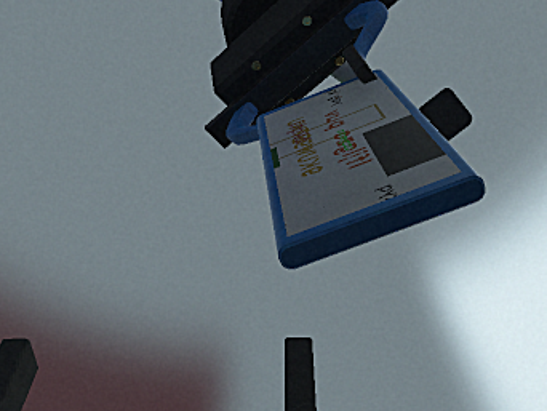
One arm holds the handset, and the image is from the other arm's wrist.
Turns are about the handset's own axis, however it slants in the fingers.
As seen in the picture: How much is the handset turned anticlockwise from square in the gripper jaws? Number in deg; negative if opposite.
-20
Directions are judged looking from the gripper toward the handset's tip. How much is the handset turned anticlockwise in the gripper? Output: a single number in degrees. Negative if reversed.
20
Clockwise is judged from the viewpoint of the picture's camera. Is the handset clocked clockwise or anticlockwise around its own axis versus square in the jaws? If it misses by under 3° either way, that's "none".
clockwise
